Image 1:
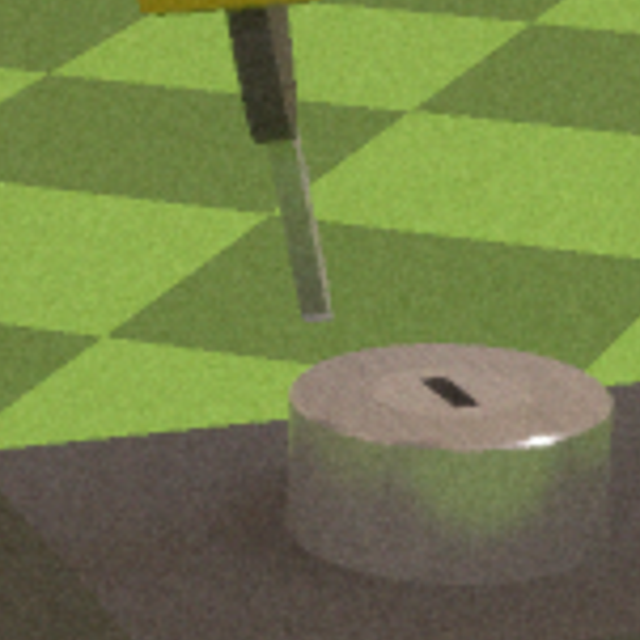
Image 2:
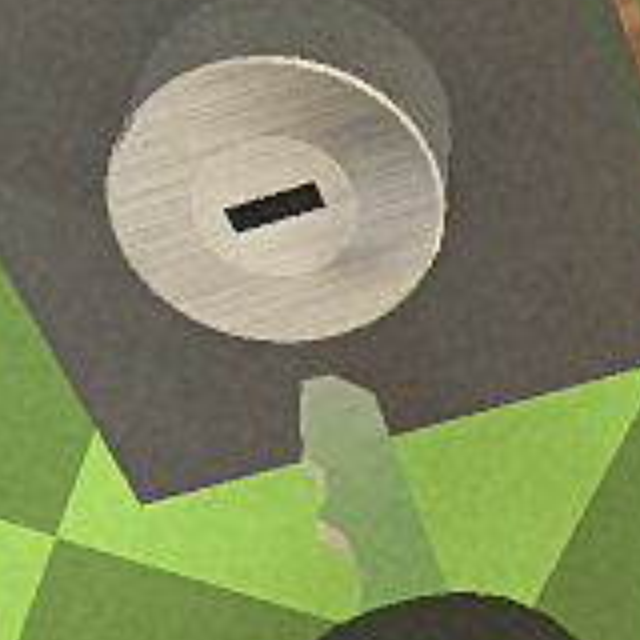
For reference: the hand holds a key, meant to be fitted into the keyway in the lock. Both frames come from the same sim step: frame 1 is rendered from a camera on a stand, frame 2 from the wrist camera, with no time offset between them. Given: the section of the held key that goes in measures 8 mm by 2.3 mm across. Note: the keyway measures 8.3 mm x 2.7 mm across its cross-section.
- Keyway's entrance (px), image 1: (449, 392)
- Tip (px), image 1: (318, 313)
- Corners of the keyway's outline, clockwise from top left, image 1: (417, 379), (445, 376), (482, 405), (454, 408)
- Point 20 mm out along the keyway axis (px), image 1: (455, 178)
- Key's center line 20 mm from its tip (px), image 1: (282, 133)
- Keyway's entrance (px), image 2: (274, 207)
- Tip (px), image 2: (316, 387)
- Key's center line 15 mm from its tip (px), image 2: (367, 531)
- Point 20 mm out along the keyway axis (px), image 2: (242, 357)
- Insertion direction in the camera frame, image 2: [0.03, -0.44, 0.89]
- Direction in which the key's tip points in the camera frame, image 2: [-0.31, -0.57, 0.76]
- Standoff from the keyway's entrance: 9 mm
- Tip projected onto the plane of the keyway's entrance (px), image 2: (326, 323)
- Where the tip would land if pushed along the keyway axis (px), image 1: (316, 404)

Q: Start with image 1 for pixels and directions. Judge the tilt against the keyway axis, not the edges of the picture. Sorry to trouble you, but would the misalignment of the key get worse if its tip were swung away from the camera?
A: Yes

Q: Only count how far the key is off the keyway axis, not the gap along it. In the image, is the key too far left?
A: Yes

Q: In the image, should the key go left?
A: No

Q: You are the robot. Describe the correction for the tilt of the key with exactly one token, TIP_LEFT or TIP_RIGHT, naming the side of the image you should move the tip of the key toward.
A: TIP_LEFT

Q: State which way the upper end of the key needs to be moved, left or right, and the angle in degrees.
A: Right, 9 degrees

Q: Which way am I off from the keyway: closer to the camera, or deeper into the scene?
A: Closer to the camera.

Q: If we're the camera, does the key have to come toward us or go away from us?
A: away from us

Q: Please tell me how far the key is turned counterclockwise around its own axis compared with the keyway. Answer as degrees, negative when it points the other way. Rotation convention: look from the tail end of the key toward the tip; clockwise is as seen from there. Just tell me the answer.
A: -21

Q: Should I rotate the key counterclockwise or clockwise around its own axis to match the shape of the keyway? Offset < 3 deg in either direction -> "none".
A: Counterclockwise
